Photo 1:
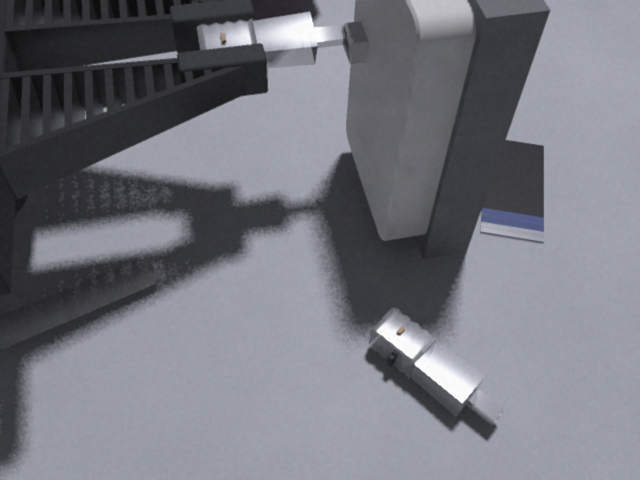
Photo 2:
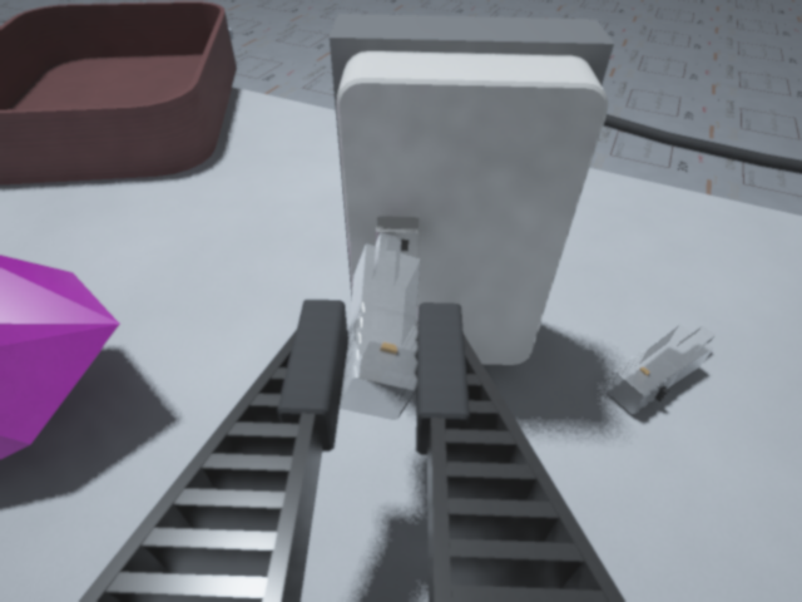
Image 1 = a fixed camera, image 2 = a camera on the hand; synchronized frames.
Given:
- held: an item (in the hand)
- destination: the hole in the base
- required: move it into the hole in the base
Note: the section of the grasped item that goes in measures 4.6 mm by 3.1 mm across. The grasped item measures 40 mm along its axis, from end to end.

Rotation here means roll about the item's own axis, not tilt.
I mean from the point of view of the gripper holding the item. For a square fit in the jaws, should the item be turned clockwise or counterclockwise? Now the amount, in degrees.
18° counterclockwise
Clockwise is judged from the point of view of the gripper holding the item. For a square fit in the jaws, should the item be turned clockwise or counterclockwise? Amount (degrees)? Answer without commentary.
18° counterclockwise
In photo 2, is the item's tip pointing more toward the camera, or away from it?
away
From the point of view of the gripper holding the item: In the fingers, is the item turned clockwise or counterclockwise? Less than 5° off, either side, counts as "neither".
clockwise
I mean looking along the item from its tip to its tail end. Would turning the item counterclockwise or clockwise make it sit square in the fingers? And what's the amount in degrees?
18° clockwise
